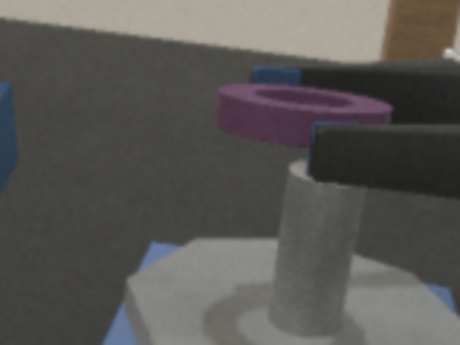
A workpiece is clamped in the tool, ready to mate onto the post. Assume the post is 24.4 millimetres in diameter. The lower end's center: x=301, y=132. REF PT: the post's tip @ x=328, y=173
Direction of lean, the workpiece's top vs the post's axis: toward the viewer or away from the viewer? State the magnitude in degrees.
6 deg away
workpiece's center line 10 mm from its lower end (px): x=304, y=98
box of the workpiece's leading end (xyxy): [215, 116, 387, 150]
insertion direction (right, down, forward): [-0.14, 0.96, 0.26]
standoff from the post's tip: 15.9 mm
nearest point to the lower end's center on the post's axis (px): x=336, y=124
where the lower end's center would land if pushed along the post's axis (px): x=293, y=183
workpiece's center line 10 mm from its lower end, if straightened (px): x=306, y=98
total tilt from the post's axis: 6 deg
